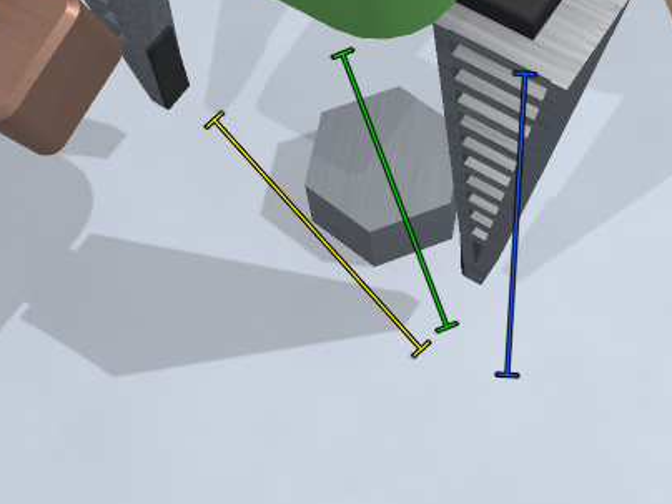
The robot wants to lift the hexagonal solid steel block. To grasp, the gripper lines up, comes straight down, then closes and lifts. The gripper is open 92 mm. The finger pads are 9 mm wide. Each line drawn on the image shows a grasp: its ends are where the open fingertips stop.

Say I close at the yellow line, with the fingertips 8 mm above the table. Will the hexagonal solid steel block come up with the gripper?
No
